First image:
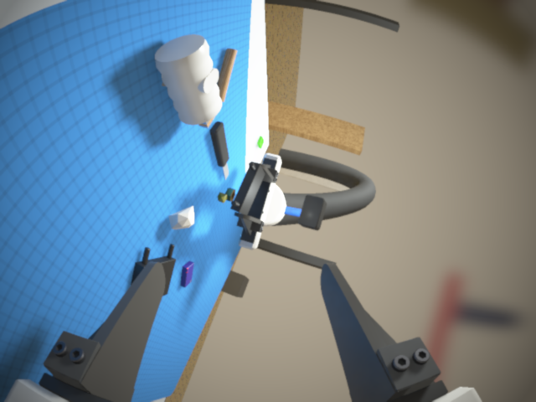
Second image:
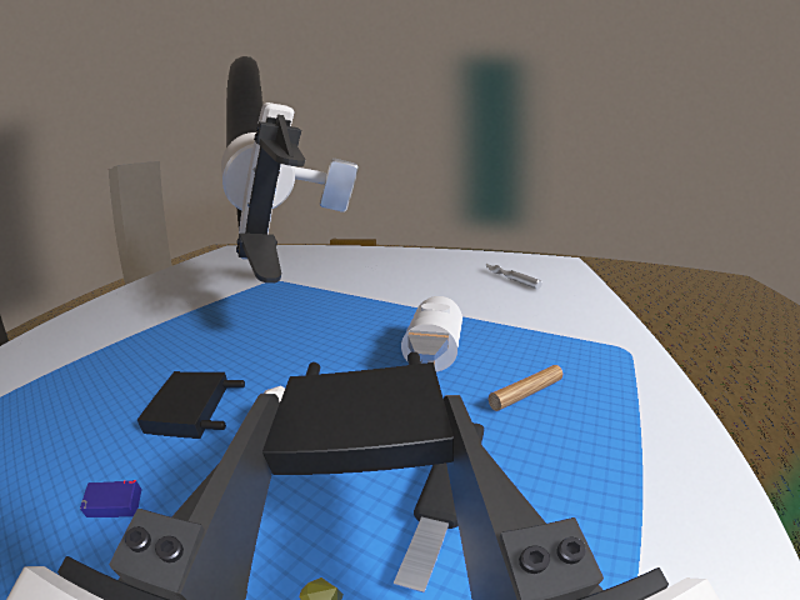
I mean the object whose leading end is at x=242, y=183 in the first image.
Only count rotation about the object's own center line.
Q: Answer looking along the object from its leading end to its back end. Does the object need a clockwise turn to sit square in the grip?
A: no
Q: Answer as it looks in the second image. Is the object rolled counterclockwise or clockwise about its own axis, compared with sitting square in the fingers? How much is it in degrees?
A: 7° counterclockwise
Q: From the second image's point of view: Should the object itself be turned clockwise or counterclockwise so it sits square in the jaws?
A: clockwise
